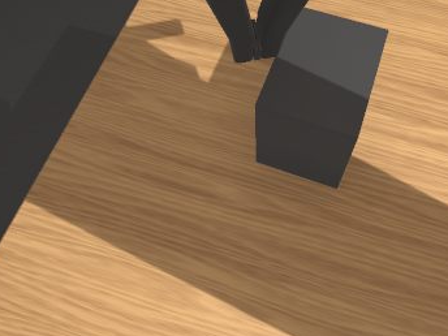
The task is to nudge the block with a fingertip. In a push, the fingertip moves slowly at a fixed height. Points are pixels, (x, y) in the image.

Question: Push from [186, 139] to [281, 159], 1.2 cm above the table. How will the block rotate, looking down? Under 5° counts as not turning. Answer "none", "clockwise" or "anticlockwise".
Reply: anticlockwise
